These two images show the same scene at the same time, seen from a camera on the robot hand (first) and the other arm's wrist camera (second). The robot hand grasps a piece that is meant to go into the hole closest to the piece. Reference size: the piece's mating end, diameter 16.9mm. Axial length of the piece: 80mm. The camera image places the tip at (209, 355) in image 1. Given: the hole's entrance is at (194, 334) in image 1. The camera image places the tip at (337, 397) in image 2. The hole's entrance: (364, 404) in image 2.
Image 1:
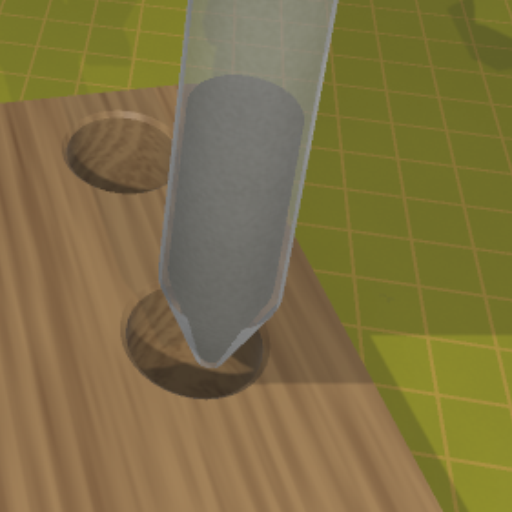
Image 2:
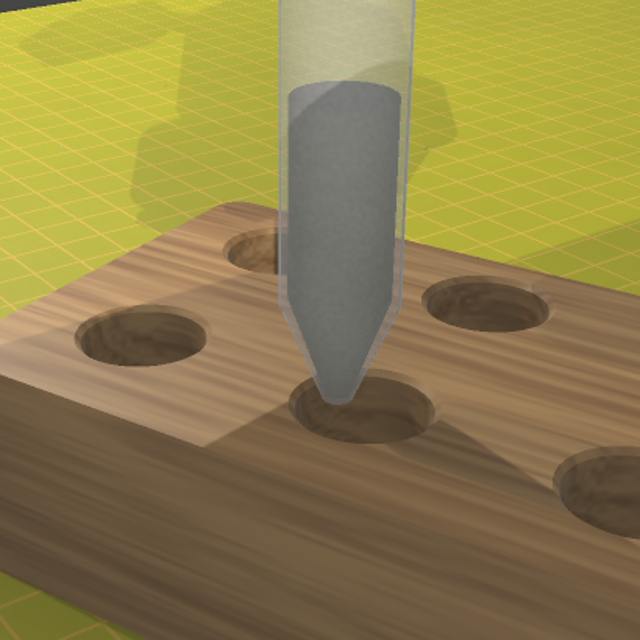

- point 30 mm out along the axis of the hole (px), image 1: (216, 176)
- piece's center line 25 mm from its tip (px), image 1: (228, 225)
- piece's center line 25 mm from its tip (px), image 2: (341, 235)
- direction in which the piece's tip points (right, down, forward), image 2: [0.01, 0.89, 0.46]
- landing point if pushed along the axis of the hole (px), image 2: (337, 398)
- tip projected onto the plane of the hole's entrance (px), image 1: (208, 356)
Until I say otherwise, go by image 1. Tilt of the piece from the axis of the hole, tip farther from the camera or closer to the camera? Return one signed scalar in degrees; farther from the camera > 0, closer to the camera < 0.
0.0
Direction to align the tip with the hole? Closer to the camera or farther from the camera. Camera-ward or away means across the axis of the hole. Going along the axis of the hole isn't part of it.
farther
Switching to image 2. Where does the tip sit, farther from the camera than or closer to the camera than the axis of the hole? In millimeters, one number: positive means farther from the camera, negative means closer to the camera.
1.4
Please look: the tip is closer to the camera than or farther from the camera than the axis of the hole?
farther
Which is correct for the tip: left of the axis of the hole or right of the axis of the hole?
left
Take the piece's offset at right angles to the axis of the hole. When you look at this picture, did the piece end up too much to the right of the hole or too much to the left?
left
